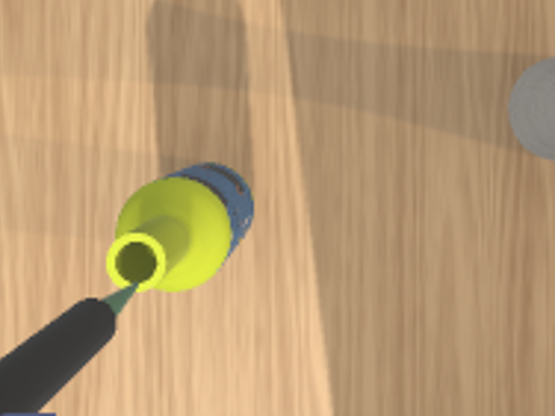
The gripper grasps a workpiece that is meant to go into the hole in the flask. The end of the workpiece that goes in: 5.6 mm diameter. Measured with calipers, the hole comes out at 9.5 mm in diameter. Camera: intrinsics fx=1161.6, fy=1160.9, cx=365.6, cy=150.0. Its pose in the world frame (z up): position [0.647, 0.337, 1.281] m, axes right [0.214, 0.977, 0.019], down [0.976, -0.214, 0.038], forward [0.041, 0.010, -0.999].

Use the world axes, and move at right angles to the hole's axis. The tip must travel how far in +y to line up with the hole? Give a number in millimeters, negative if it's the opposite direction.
-5
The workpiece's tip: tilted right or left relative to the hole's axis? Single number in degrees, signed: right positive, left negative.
0
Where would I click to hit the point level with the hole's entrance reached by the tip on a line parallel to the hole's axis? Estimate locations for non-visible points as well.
(160, 263)
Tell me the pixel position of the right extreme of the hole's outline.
(157, 262)
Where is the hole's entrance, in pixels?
(136, 262)
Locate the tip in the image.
(136, 284)
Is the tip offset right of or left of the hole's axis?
right
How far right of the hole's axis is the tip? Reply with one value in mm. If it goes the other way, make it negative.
5
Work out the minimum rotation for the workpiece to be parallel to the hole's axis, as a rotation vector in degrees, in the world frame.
[0, 0, 0]
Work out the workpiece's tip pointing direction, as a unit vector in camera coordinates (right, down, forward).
[-0.02, -0.04, 1.00]
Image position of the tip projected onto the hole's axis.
(108, 283)
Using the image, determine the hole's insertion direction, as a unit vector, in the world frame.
[0.00, 0.00, -1.00]
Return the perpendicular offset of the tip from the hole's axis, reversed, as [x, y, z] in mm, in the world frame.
[-1.5, -5.3, 0.0]
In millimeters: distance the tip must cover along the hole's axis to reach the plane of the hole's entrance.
Can't tell exactly when looking along the axis: roughly 10 to 38 mm. A side view would help.
